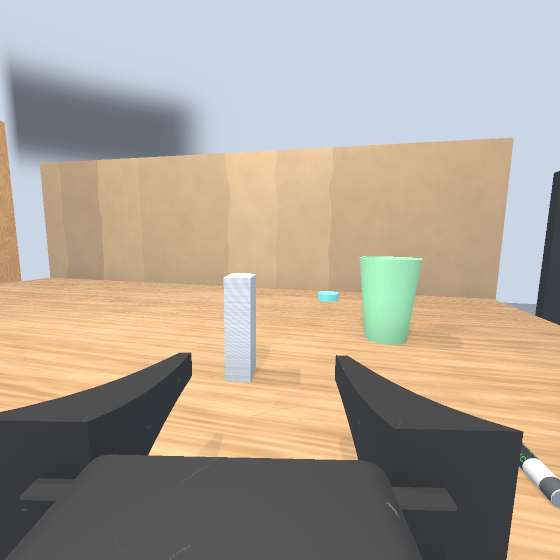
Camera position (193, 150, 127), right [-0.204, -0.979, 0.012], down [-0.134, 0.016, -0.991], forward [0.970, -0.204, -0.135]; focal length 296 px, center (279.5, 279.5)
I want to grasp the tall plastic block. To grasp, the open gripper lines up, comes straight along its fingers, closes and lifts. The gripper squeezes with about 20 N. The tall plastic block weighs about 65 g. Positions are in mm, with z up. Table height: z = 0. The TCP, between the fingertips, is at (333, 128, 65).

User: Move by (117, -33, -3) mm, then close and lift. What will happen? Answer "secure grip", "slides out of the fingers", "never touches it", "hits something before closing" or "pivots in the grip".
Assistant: hits something before closing

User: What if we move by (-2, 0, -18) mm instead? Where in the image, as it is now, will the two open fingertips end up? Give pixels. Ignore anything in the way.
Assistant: (192, 399) and (335, 401)

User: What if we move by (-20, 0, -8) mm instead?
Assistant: (188, 398) and (351, 401)
